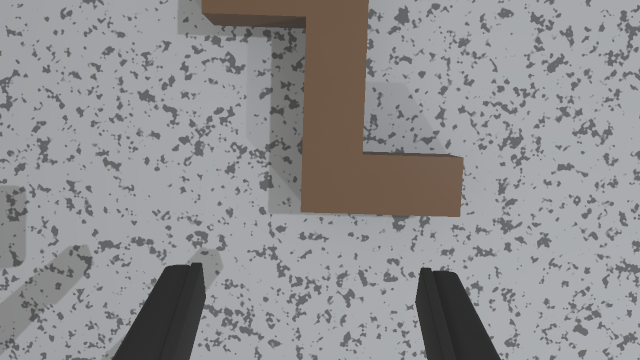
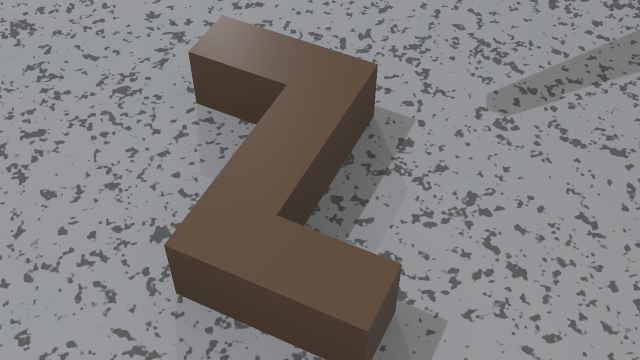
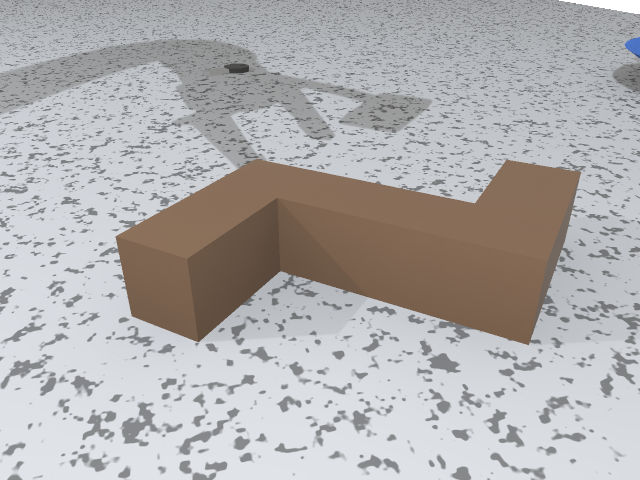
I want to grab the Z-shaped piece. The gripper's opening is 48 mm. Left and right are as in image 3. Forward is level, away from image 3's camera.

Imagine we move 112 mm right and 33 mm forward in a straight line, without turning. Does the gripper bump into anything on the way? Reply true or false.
false
